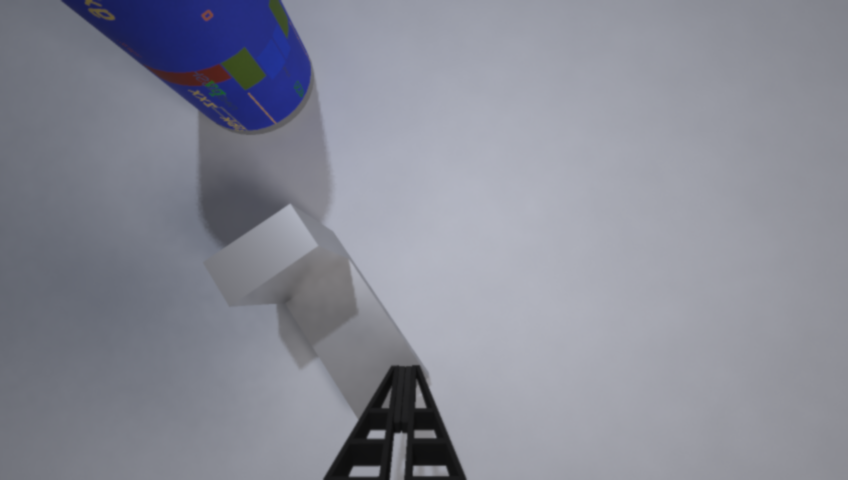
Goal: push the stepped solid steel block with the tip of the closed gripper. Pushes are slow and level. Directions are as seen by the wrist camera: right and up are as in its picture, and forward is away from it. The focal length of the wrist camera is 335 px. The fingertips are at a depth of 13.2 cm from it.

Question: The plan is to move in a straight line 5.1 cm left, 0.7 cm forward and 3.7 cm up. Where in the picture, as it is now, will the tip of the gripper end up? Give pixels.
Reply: [284, 275]

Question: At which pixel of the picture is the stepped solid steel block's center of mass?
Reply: [318, 292]

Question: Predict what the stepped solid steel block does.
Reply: It slides along with almost no turn.

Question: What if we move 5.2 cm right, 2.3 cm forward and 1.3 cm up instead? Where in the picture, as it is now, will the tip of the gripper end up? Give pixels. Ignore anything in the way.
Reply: [520, 323]

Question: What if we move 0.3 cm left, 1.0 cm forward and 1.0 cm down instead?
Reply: [400, 386]

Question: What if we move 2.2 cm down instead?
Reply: [405, 427]

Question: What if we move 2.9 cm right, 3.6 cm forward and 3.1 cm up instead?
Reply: [467, 281]
